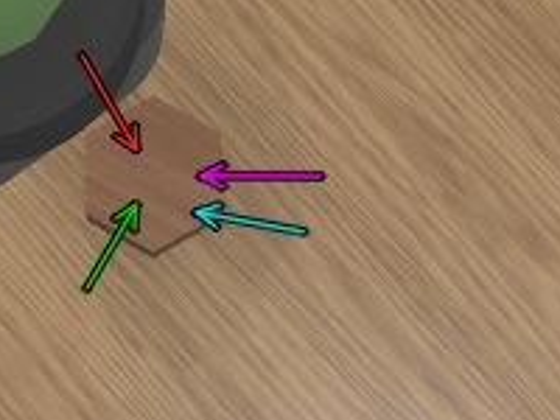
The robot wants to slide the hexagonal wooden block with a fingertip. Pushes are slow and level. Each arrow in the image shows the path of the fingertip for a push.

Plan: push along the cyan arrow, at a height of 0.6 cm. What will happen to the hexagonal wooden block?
It slides, and turns clockwise by about 15° (seen from above).
